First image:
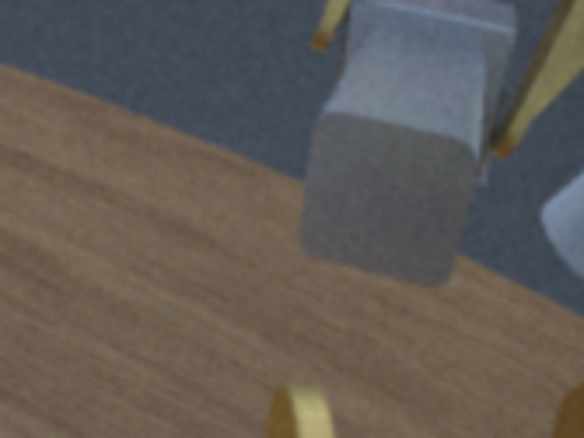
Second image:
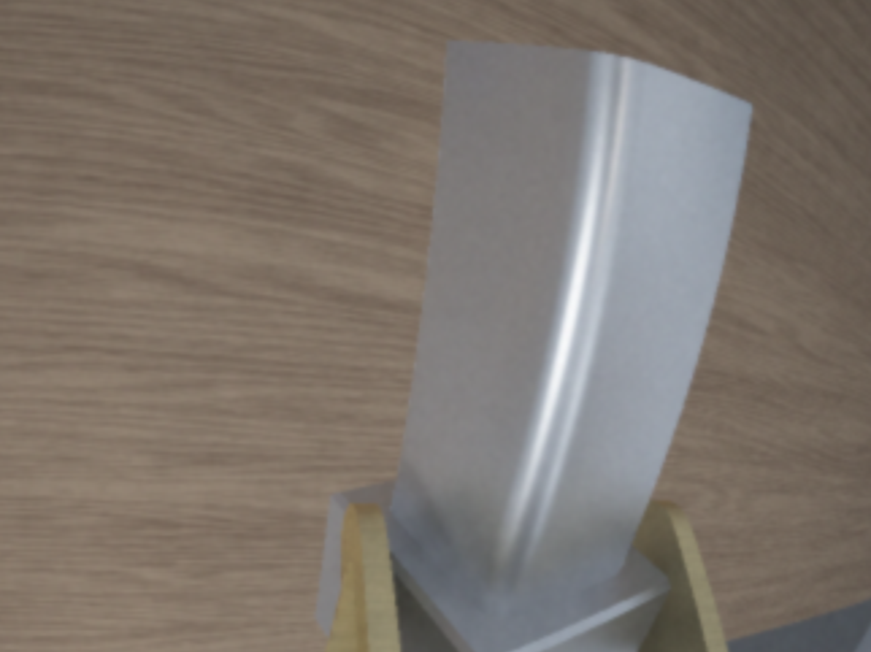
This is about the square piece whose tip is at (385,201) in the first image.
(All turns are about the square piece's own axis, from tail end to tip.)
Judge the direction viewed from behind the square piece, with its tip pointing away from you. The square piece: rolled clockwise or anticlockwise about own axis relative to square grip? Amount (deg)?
19° clockwise
